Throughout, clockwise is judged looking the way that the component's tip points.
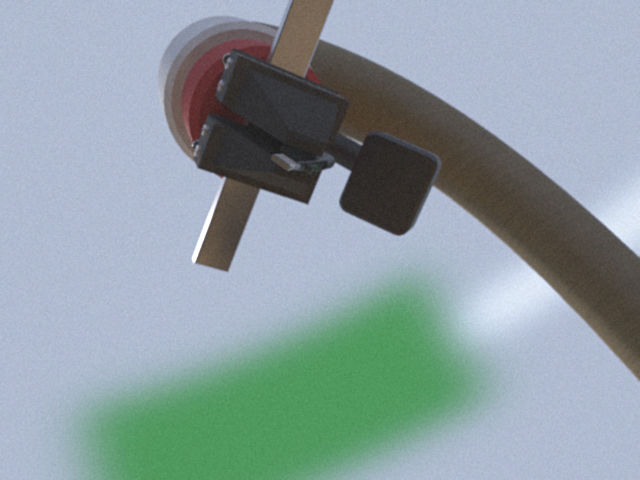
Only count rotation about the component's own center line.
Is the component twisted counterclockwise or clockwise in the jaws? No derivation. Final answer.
Counterclockwise
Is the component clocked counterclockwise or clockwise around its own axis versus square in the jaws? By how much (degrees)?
Counterclockwise, 10°
